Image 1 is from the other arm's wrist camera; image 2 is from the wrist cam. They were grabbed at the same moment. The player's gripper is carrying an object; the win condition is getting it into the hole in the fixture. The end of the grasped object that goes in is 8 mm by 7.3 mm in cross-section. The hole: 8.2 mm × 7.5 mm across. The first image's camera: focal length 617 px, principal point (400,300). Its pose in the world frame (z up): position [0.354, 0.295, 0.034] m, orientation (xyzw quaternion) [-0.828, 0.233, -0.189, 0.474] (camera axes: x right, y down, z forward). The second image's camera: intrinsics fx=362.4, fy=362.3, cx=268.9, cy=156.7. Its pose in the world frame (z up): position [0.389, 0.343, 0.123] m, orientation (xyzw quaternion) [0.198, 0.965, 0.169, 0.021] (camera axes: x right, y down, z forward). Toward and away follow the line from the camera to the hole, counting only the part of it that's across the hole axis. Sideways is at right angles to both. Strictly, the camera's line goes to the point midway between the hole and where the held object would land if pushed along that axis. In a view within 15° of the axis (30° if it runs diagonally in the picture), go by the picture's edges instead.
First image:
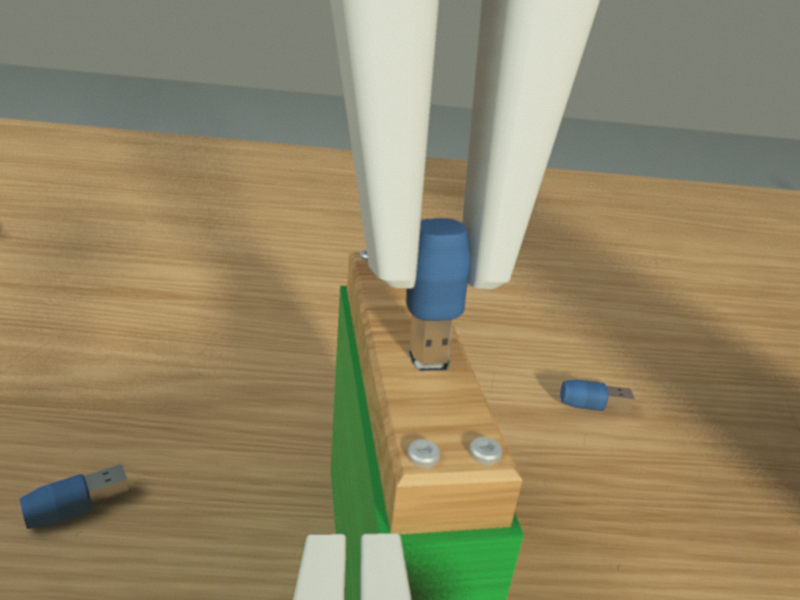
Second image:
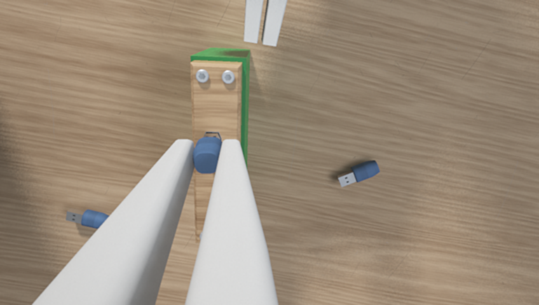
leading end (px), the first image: (430,355)
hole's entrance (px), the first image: (430,360)
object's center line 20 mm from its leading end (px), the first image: (437,273)
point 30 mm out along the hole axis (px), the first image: (447,234)
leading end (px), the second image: (212,140)
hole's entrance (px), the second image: (212,139)
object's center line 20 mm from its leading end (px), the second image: (208,154)
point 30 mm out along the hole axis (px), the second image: (203,161)
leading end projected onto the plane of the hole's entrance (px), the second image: (212,139)
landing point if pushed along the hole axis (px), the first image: (430,360)
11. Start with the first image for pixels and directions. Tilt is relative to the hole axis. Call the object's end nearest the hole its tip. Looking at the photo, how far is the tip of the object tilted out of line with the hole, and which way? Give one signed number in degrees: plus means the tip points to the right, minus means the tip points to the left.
3°
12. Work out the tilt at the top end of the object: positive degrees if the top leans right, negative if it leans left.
-3°
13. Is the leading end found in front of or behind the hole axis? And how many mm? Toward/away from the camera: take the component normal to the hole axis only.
0.0 mm
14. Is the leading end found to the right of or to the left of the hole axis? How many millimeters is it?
0.0 mm
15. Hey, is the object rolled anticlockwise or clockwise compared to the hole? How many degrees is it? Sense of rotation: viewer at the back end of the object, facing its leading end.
anticlockwise, 3°
